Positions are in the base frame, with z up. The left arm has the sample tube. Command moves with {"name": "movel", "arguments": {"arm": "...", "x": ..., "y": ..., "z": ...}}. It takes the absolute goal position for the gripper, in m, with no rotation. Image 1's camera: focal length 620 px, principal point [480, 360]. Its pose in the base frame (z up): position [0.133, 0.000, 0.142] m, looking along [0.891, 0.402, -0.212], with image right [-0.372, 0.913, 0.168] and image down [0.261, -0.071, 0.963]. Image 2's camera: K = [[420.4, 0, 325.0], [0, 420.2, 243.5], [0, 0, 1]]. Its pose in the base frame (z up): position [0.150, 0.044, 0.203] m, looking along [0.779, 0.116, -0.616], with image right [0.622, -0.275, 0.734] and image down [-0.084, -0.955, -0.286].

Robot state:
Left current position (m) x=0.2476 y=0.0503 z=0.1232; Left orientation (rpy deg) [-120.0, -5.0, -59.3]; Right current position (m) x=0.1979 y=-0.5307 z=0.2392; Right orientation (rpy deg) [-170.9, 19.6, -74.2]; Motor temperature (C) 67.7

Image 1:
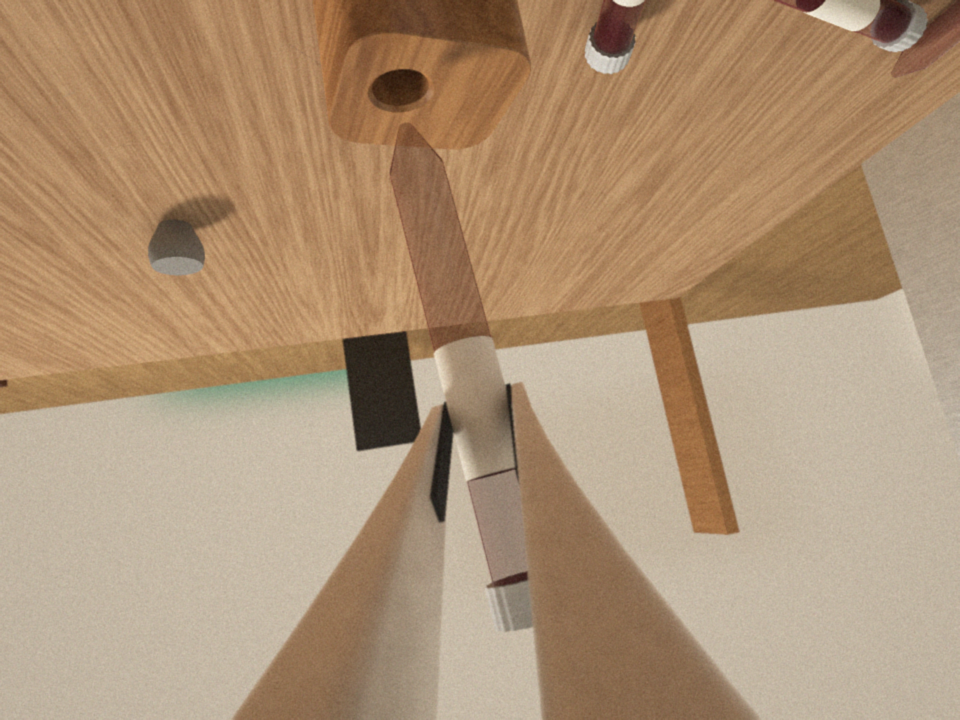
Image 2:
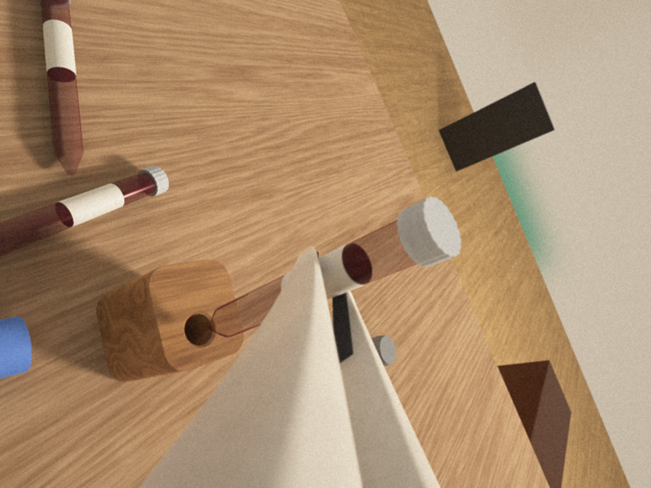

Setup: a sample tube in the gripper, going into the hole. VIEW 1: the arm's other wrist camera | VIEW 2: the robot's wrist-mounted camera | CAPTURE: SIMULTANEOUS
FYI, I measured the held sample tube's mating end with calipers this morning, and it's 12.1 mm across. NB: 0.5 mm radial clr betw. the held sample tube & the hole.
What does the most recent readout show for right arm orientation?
[-170.9, 19.6, -74.2]
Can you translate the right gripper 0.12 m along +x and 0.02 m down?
{"name": "movel", "arguments": {"arm": "right", "x": 0.3179, "y": -0.5307, "z": 0.2192}}
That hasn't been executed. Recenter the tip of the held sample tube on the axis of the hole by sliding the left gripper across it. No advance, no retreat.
{"name": "movel", "arguments": {"arm": "left", "x": 0.2487, "y": 0.0510, "z": 0.1232}}
